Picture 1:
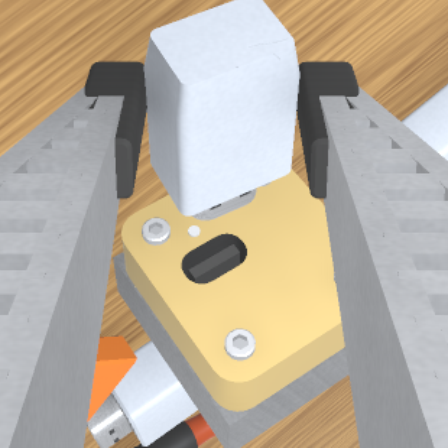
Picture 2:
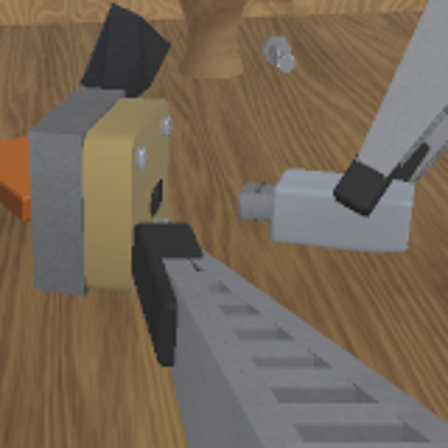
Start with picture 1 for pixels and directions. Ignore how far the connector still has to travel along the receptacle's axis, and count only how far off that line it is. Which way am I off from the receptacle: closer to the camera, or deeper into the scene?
Closer to the camera.
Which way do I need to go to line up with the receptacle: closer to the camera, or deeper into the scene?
Deeper into the scene.
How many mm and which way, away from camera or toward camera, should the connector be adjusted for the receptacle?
1 mm away from the camera.
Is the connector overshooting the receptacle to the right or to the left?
right
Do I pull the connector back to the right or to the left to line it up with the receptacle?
left
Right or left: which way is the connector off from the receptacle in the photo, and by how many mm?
Right, 1 mm
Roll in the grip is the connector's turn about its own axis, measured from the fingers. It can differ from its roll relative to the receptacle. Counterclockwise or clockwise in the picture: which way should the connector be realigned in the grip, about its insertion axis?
clockwise
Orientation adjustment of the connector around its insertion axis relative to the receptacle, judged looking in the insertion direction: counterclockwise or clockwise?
counterclockwise
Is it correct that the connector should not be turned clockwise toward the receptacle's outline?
Yes
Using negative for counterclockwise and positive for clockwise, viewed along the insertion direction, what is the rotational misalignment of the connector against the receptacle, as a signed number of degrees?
+6°
